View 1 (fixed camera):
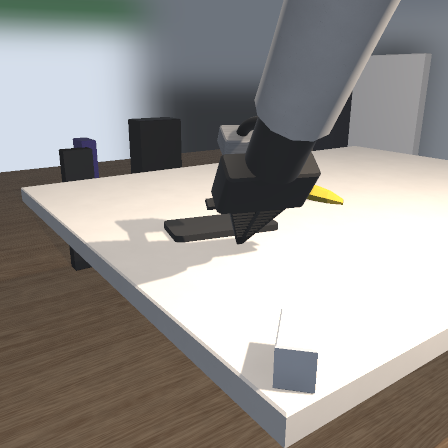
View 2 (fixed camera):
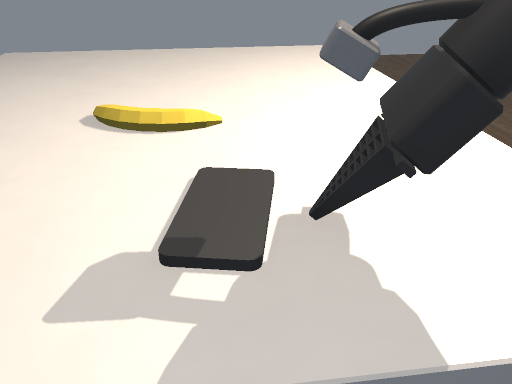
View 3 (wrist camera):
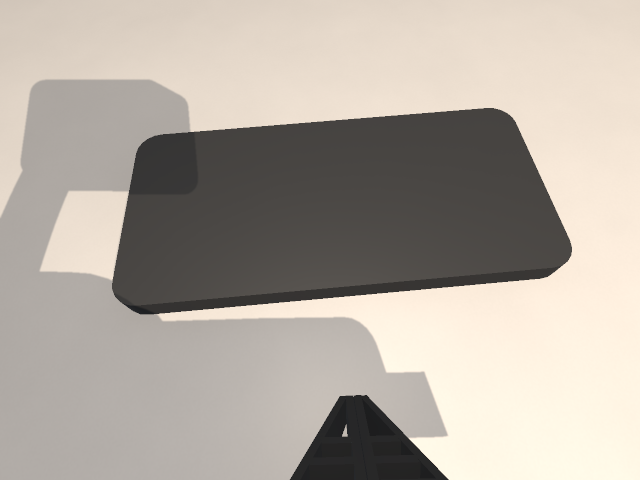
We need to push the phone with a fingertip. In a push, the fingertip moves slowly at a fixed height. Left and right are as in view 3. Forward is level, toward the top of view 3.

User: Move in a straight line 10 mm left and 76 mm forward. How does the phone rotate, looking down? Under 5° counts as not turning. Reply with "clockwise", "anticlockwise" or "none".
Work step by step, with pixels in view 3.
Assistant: The push goes from [353, 407] to [320, 196].
In view 3, it goes mostly up.
The center of mass is at [335, 200].
The push's line passes left of the center of mass.
Pushing up, left of the center of mass, turns it clockwise.
Answer: clockwise

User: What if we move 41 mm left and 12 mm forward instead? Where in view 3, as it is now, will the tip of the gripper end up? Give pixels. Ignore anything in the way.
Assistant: [220, 366]
